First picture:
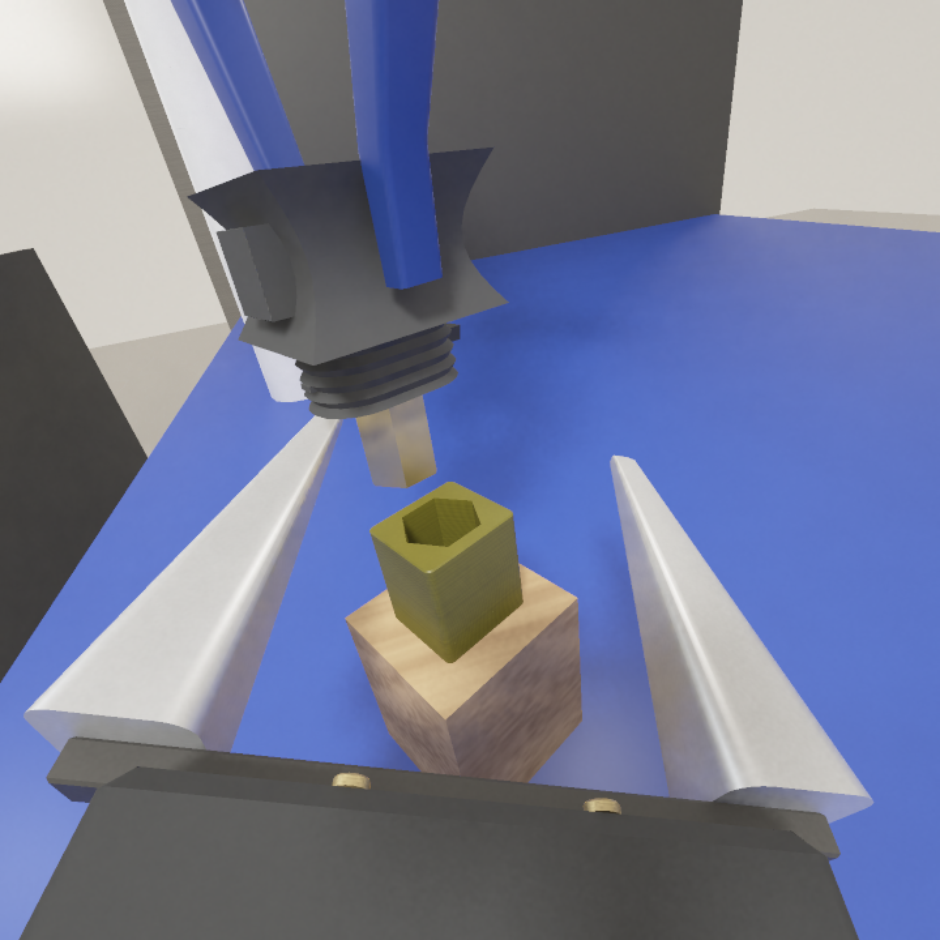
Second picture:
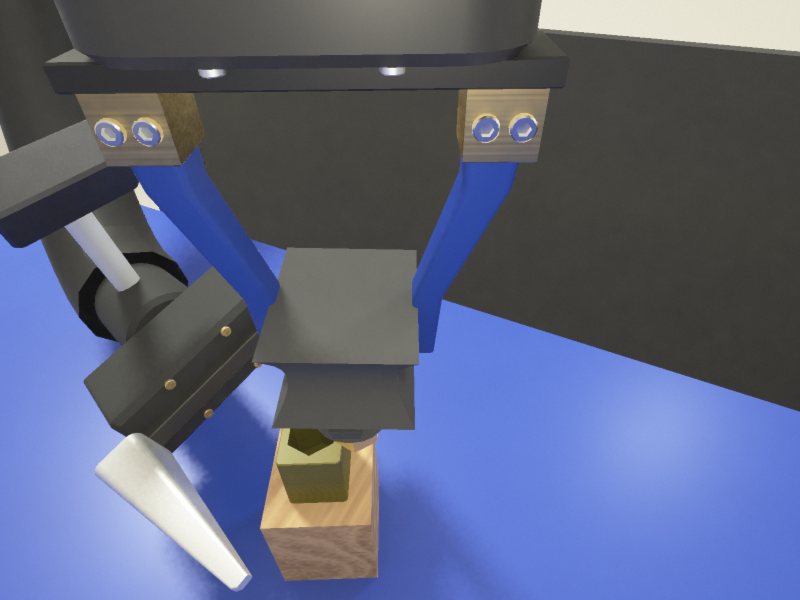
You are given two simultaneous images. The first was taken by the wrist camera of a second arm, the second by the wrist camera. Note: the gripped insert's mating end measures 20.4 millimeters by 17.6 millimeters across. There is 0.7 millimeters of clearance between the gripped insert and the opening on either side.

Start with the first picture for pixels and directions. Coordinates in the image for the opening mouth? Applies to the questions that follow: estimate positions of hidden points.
(440, 520)
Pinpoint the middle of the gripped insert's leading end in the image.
(404, 471)
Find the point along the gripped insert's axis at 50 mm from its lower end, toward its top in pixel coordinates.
(362, 287)
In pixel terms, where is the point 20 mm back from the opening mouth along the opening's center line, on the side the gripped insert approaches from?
(426, 454)
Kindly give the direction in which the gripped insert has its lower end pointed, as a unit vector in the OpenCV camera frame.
[0.13, 0.87, 0.48]
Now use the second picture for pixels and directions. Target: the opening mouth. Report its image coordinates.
(312, 432)
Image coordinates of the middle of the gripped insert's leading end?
(356, 431)
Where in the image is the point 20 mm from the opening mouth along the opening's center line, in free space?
(304, 403)
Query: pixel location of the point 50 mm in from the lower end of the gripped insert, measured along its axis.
(349, 349)
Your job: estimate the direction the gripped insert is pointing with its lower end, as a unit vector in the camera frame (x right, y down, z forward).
[-0.02, 0.74, 0.67]
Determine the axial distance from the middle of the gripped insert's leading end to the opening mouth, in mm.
6 mm
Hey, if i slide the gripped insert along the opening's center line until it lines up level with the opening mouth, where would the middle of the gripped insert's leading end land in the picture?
(357, 439)
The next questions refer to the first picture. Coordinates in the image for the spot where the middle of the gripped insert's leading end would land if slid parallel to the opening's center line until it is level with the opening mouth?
(408, 488)
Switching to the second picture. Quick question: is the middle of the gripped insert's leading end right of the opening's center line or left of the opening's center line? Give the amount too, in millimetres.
right, 18 mm
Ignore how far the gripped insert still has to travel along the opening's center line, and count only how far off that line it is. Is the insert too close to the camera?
Yes.
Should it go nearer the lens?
No
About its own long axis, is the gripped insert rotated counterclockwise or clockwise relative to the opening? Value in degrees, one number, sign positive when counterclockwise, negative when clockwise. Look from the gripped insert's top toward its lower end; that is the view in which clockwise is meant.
-2
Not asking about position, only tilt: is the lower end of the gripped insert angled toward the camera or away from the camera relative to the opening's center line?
away
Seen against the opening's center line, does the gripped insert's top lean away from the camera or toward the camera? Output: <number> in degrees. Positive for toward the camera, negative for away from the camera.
2
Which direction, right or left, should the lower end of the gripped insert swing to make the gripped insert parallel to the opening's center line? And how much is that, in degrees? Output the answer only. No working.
right, 1°
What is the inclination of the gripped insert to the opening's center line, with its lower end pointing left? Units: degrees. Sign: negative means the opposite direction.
1
